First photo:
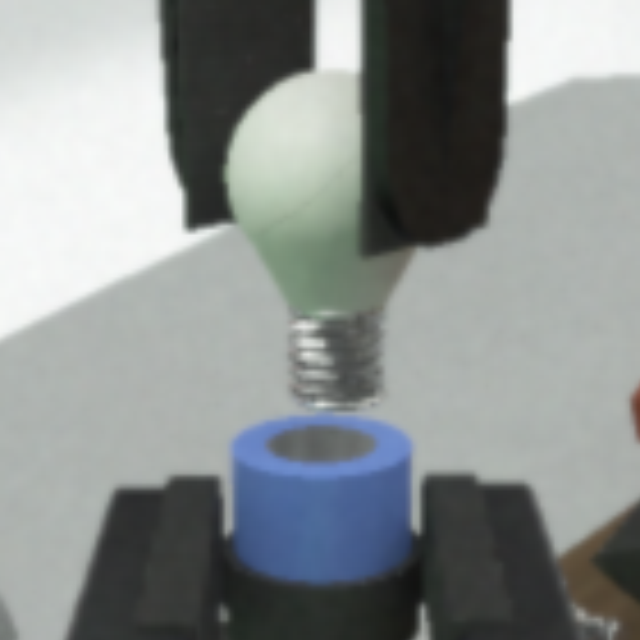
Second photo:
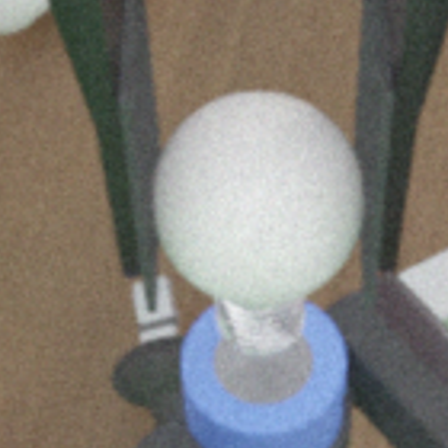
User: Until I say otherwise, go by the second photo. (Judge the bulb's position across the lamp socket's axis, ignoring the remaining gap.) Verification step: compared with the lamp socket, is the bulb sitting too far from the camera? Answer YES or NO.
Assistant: YES
